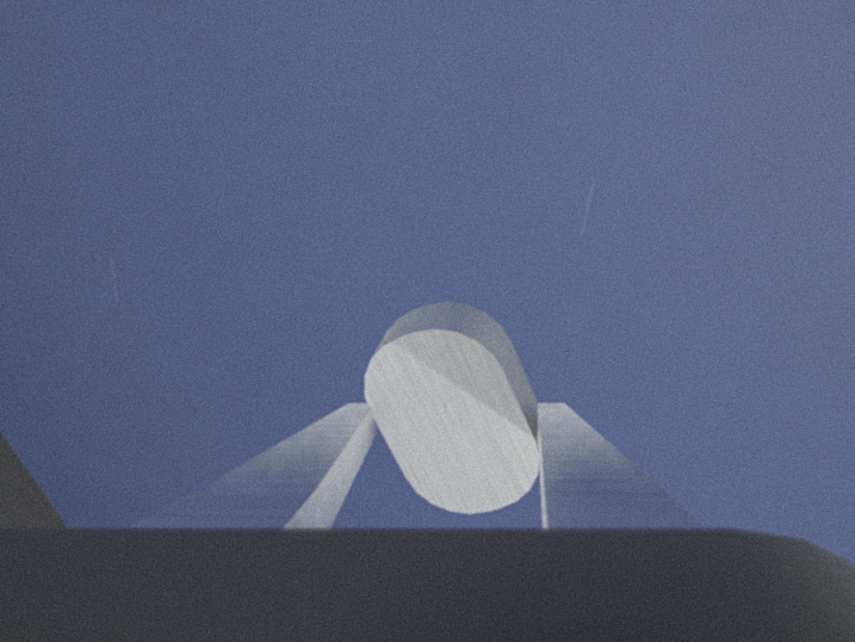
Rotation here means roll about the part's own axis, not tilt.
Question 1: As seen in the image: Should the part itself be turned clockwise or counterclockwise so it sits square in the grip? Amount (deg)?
22° clockwise

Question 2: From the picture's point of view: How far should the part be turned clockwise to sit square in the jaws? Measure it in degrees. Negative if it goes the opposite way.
+22

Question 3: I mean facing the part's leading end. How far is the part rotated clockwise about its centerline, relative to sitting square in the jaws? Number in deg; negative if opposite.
+22

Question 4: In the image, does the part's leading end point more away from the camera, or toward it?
Away
